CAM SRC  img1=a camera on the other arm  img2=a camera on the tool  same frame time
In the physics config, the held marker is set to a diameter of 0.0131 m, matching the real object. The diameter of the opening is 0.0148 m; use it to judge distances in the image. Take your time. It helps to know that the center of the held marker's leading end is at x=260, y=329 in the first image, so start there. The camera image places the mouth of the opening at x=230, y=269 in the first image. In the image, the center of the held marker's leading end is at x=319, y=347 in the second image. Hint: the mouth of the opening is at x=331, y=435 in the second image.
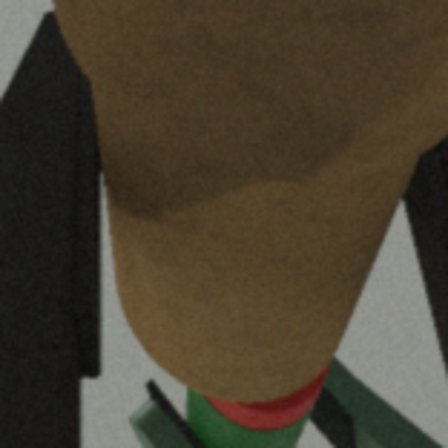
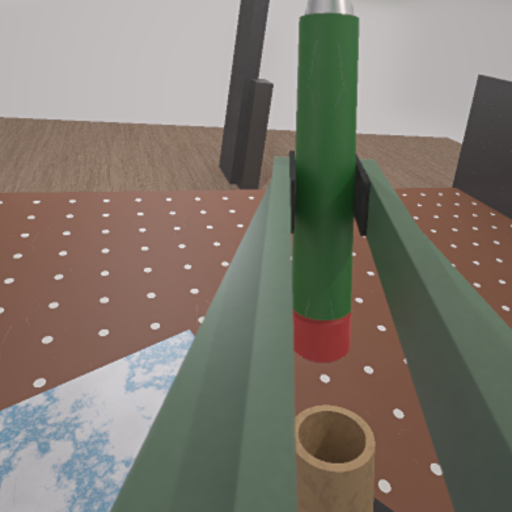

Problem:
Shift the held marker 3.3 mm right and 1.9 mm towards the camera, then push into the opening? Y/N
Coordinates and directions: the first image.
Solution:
No. That move goes the wrong way. Move the held marker 3.3 mm left and 1.9 mm towards the camera. Then slide it straight in.
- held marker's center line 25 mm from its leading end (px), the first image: x=246, y=393
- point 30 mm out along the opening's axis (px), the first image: x=218, y=366
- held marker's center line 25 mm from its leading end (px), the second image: x=322, y=231
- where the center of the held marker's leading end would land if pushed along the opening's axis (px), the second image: x=316, y=440
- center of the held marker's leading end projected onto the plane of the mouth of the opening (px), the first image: x=275, y=258
